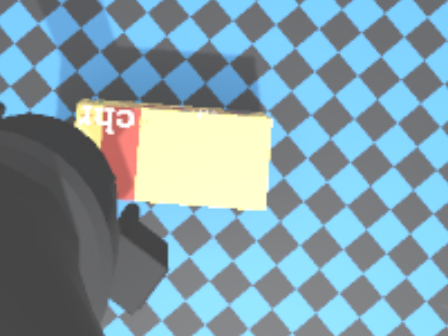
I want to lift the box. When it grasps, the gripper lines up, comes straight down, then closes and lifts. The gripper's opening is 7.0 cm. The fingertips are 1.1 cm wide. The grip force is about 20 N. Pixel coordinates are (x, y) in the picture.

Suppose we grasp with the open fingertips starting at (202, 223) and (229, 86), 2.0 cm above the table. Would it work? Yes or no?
Yes
